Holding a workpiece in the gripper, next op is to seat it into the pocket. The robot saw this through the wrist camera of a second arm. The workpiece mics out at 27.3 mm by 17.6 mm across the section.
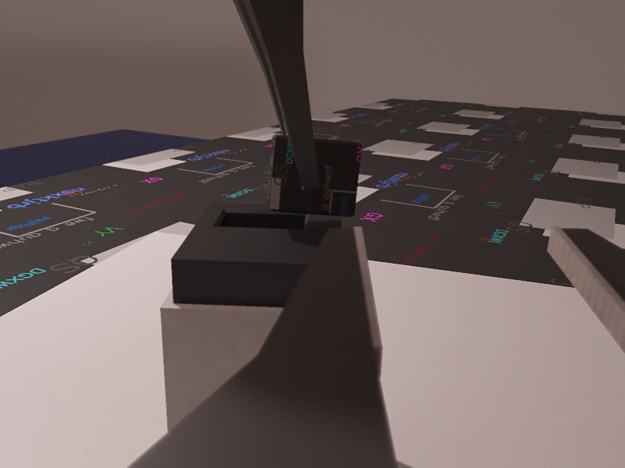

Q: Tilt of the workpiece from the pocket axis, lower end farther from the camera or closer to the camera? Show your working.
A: If it were straight, the workpiece would be seen about 74° from end-on
It's seen about 82° from end-on
Its back end leans 82 - 74 = 8° farther from the camera, so its lower end points closer to the camera
Answer: Closer
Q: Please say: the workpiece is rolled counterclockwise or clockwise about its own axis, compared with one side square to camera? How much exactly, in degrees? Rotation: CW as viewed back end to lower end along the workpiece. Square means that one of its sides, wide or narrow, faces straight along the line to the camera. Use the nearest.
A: Counterclockwise, 7 degrees
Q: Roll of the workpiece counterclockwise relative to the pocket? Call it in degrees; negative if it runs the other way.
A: 8
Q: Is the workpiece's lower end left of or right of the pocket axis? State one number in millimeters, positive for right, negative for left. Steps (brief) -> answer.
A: Lower end at (309, 210), pocket at (263, 218)
Gap along the axis ≈ 5.0 mm
Pushed straight in, it lands at (308, 225)
Its miss has a component of 45.5 px right
Scale that way ≈ 2.96 px/mm
Offset = 45.5 / 2.96 = 15.4 mm
Answer: 15.4
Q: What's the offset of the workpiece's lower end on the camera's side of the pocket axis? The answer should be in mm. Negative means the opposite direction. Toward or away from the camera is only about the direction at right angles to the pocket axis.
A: 6.8
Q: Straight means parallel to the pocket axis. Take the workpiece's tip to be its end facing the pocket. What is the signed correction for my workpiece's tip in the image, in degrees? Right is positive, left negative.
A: 4°
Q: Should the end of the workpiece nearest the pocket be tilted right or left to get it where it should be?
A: right
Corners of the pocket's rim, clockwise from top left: (226, 209), (305, 212), (303, 228), (216, 225)
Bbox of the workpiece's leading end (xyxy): [269, 204, 351, 217]
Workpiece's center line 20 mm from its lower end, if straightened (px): (310, 150)
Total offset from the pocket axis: 16.8 mm
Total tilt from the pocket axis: 9 degrees
